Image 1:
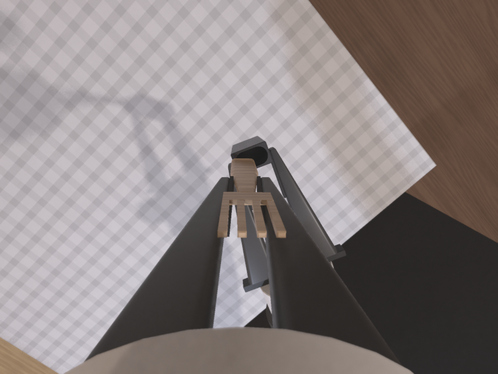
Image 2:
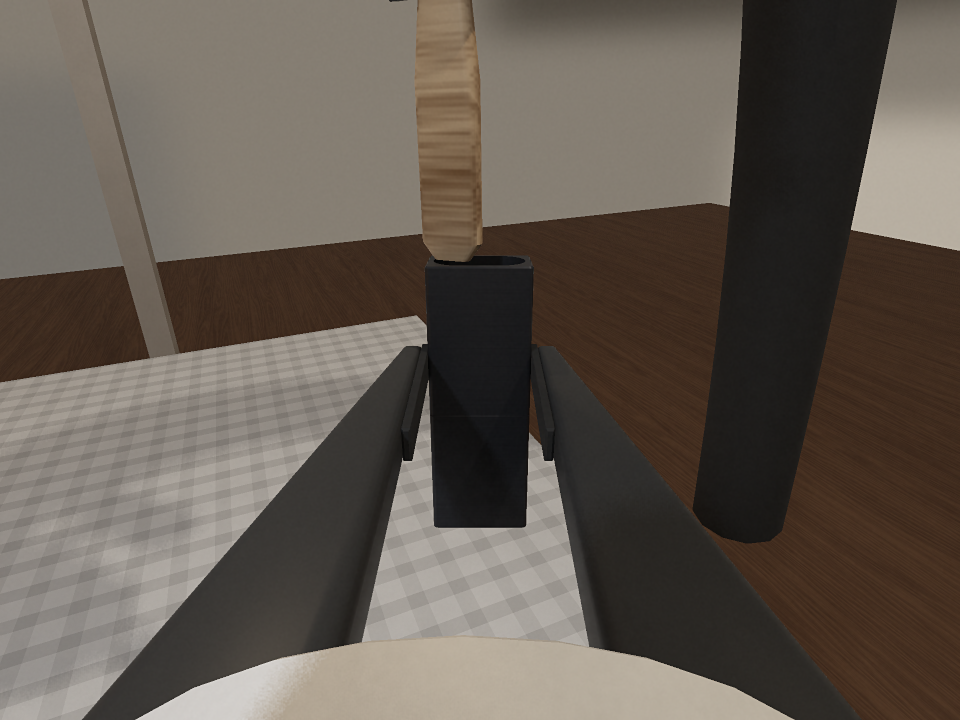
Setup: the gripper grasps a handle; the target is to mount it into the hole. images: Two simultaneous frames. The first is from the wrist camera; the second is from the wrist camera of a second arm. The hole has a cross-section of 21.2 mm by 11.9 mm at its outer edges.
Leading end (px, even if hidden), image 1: (242,161)
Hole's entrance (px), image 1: (251,158)
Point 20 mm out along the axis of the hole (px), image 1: (253,162)
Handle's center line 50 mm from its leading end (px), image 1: (245,179)
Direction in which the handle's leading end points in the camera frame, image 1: [-0.05, -0.25, 0.97]
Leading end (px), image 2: (452,259)
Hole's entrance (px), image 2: (479,260)
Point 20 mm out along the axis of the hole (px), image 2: (479,169)
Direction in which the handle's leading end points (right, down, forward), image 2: [0.01, 0.93, 0.37]
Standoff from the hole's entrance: 0 mm
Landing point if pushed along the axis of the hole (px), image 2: (452,260)
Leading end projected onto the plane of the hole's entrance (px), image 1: (242,161)
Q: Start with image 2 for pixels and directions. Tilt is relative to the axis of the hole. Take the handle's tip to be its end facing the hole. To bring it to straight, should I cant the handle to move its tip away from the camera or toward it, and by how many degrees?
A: Tip toward the camera, 2°
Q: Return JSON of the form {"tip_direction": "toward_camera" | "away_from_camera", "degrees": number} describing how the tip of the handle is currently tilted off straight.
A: {"tip_direction": "away_from_camera", "degrees": 2}
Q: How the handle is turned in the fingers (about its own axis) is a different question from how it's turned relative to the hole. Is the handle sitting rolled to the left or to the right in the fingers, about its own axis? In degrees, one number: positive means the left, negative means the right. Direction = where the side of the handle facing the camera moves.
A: 1
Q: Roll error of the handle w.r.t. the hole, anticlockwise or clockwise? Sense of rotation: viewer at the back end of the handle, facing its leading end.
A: Clockwise
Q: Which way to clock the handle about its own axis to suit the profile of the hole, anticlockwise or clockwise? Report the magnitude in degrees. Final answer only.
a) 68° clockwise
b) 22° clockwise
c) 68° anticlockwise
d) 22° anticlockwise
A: d
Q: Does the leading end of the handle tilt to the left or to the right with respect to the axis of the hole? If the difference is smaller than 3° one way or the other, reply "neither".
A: neither
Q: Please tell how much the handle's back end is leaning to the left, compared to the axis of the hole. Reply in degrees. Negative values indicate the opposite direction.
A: 1
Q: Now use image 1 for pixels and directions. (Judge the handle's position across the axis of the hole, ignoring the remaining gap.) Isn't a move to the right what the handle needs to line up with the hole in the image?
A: Yes
